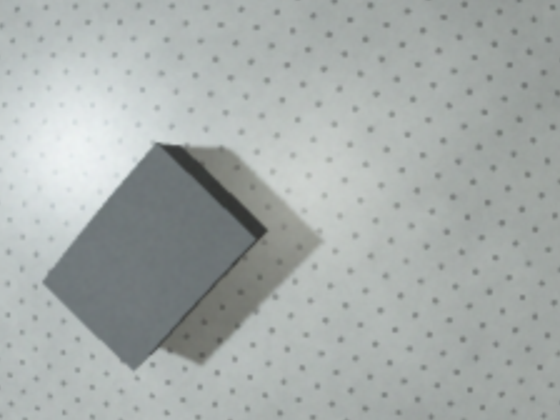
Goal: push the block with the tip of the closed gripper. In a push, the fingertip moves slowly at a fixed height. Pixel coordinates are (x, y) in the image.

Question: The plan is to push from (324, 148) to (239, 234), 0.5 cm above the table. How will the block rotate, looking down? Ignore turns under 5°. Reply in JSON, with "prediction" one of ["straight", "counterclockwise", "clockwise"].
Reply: {"prediction": "clockwise"}
